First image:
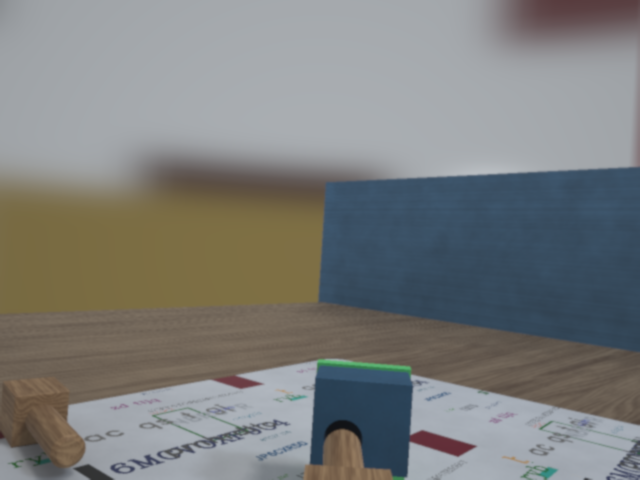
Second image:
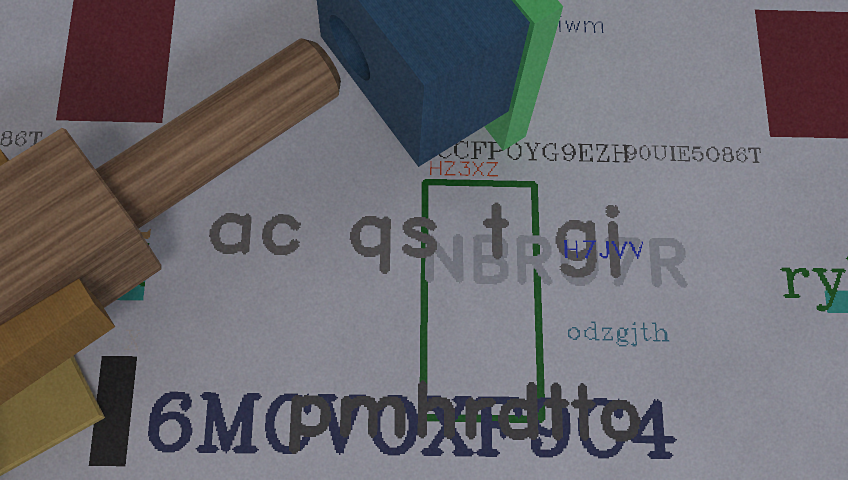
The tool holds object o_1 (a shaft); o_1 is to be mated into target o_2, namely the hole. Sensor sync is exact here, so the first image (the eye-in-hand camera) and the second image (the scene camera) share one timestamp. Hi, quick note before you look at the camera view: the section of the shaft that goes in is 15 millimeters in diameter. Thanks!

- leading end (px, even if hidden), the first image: (342, 446)
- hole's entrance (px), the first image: (343, 439)
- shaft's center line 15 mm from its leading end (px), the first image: (342, 460)
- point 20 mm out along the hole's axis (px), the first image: (341, 457)
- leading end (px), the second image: (325, 63)
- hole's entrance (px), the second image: (349, 48)
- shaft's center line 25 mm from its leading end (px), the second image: (231, 124)
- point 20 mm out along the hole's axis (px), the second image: (272, 92)
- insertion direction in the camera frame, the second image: [0.82, -0.52, 0.22]
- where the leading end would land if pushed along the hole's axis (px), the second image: (349, 49)
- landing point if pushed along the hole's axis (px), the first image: (342, 441)

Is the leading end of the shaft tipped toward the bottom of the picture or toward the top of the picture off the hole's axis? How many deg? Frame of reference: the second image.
3 degrees up

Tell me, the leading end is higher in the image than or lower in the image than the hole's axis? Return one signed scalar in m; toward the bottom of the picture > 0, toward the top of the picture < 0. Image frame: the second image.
+0.0003

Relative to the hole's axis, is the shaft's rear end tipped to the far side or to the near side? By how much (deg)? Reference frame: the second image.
1 degree to the near side

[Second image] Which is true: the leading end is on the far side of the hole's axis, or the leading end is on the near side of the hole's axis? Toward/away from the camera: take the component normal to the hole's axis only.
far side
